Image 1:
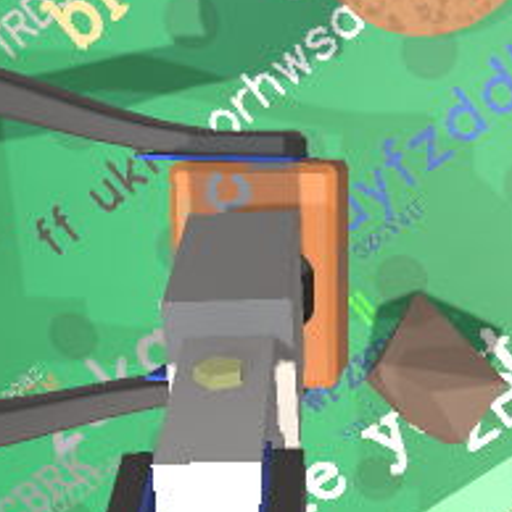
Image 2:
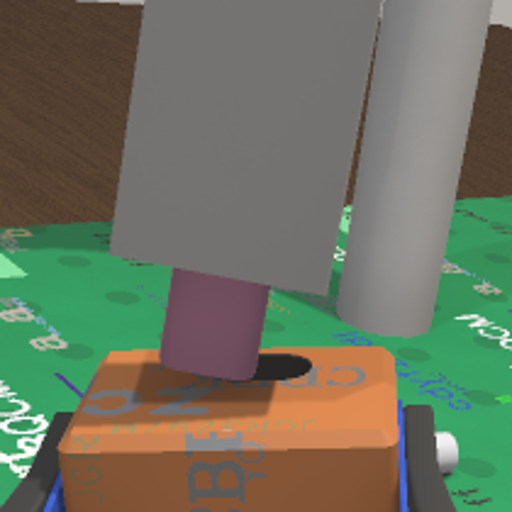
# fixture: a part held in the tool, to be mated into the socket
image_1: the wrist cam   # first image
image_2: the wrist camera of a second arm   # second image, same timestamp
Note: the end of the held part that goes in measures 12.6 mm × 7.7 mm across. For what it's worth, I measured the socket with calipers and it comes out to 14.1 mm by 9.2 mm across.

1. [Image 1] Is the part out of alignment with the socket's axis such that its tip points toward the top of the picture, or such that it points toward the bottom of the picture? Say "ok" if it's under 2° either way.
Up

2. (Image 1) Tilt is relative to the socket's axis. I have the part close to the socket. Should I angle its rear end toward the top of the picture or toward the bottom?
Top

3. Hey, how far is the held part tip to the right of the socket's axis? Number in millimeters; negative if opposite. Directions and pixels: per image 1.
-6

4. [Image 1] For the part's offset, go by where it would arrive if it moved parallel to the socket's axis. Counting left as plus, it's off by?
6 mm

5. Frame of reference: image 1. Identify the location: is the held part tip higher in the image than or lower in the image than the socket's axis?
Higher

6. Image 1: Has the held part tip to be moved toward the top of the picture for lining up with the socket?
No

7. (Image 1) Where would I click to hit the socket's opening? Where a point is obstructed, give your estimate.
(288, 290)

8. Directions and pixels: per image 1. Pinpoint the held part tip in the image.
(251, 258)

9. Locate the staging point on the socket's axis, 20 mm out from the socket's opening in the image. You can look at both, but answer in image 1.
(267, 308)

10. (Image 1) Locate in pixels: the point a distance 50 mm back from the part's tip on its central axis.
(234, 371)

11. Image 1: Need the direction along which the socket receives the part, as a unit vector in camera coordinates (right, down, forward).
[0.14, -0.29, 0.95]

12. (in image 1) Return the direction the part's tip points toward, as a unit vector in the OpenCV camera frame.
[0.00, -0.48, 0.87]

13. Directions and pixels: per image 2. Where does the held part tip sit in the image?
(206, 368)

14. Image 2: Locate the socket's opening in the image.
(258, 367)

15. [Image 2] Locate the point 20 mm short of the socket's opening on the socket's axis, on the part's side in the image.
(250, 223)

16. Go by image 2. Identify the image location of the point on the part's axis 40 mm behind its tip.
(258, 56)

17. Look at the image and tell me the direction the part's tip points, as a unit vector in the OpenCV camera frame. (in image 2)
[-0.20, 0.94, 0.26]

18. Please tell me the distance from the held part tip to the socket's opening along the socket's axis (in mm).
3 mm

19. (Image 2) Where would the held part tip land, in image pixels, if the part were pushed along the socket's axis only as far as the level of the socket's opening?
(208, 386)

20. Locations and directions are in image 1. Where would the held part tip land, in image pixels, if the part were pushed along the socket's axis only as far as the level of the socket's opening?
(254, 256)

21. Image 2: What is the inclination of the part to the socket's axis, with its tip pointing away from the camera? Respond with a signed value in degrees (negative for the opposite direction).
-7
